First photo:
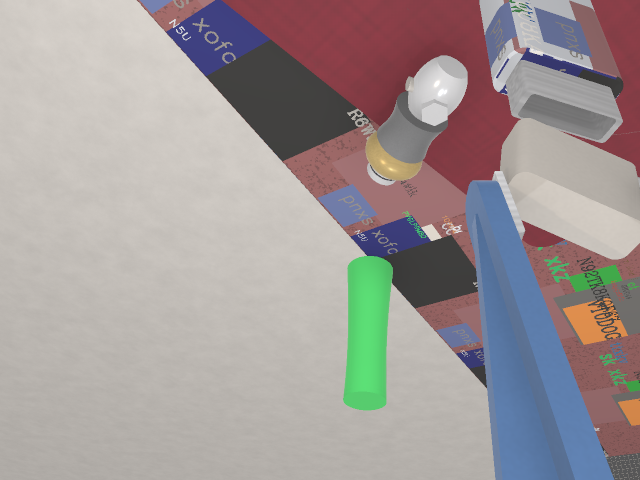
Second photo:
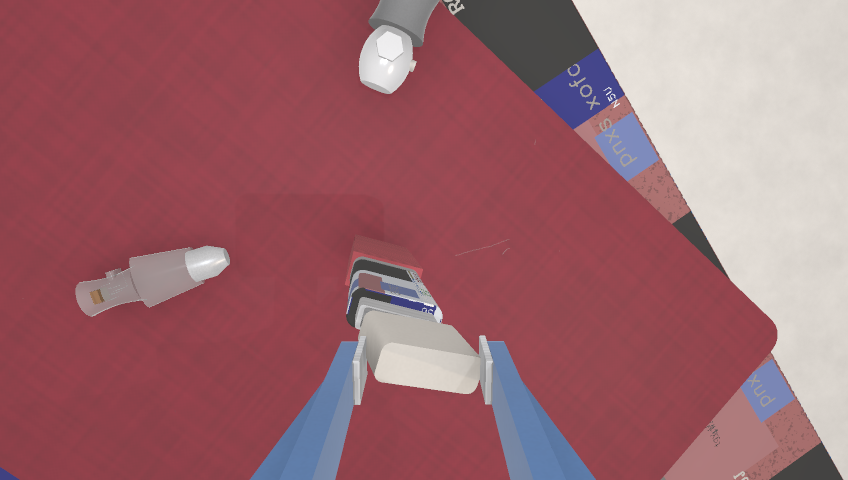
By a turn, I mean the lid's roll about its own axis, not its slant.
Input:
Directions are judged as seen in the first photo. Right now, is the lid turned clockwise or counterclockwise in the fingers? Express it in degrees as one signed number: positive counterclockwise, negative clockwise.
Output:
-18
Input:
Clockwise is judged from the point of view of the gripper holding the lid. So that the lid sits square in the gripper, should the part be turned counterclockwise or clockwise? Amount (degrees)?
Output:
18° counterclockwise
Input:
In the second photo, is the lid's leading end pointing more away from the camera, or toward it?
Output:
away
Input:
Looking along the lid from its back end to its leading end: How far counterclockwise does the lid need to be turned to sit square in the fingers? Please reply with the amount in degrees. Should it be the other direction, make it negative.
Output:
18
